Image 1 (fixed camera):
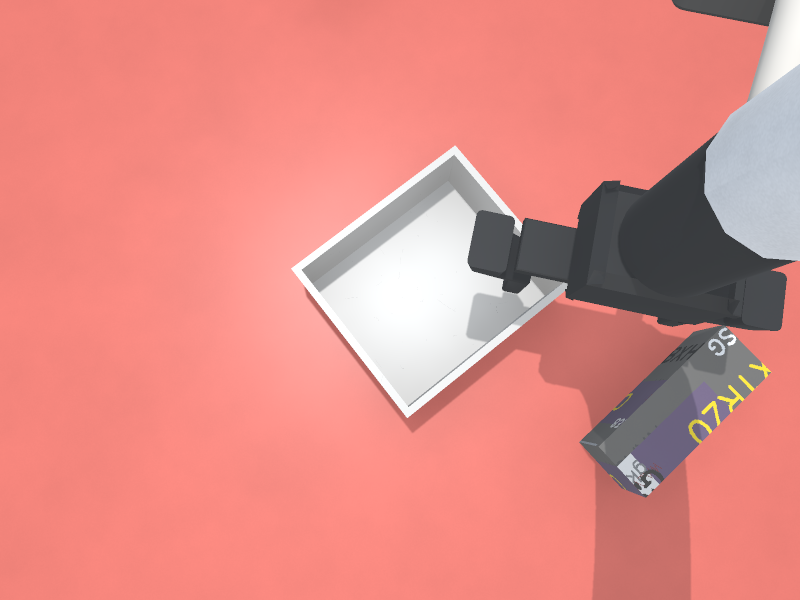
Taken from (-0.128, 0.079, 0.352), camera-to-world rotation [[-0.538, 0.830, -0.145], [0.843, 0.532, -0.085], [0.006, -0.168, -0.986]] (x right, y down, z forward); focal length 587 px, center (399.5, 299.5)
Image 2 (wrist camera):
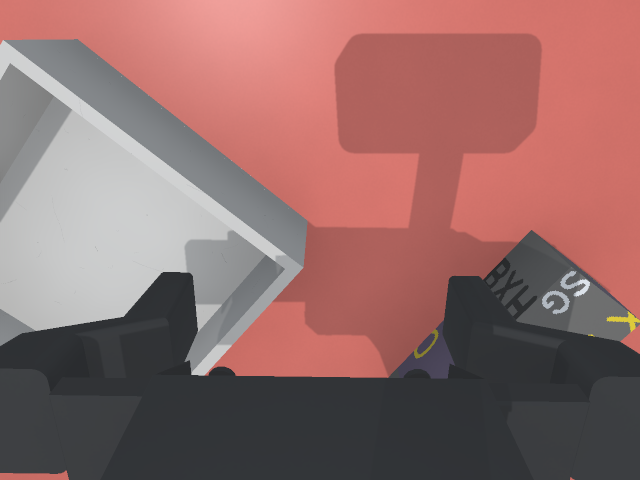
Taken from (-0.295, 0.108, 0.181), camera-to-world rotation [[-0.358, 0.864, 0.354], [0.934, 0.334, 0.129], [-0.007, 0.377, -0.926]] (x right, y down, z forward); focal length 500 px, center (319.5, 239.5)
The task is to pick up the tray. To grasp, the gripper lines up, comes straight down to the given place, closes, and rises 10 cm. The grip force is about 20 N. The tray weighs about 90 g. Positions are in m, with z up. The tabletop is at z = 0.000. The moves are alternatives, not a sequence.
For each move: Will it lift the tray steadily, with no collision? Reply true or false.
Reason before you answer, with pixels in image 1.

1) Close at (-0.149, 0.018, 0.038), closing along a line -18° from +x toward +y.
Open fingertips: (269, 347) and (373, 265)
Their height above the table: 0.038 m
Way in: clear.
The fingers overlap it by 0.004 m from their tips.
Width at the pads: 0.003 m
Once gripped, the pads press on it head-on.
Weight: about 90 g
Center of mass: (429, 285), 0.061 m horizontally from the middle of where it's gripped
The pads can hold that.
Answer: true

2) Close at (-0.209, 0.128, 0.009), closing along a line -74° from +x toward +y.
Open fingertips: (482, 310) and (599, 344)
Their height above the table: 0.009 m
Way in: clear.
The fingers overlap it by 0.033 m from their tips.
Width at the pads: 0.017 m
Once gripped, the pads press on it head-on.
Weight: about 90 g
Center of mass: (429, 285), 0.057 m horizontally from the middle of where it's gripped
The pads can hold that.
Answer: true

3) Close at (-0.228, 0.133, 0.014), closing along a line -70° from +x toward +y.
Open fingertips: (507, 290) and (626, 316)
Their height above the table: 0.014 m
Way in: clear.
The fingers overlap it by 0.028 m from their tips.
Width at the pads: 0.014 m
Once gripped, the pads press on it about 20° from head-on.
Weight: about 90 g
Center of mass: (429, 285), 0.068 m horizontally from the middle of where it's gripped
The pads can hold that.
Answer: true

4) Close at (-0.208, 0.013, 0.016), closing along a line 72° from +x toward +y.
Open fingertips: (338, 179) and (414, 268)
Their height above the table: 0.016 m
Way in: clear.
The fingers overlap it by 0.026 m from their tips.
Width at the pads: 0.003 m
Once gripped, the pads press on it head-on.
Weight: about 90 g
Center of mass: (429, 285), 0.049 m horizontally from the middle of where it's gripped
The pads can hold that.
Answer: true

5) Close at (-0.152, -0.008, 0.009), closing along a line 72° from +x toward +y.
Open fingertips: (259, 240) and (333, 331)
Their height above the table: 0.009 m
Way in: a finger hits the tray at (337, 315).
Answer: false
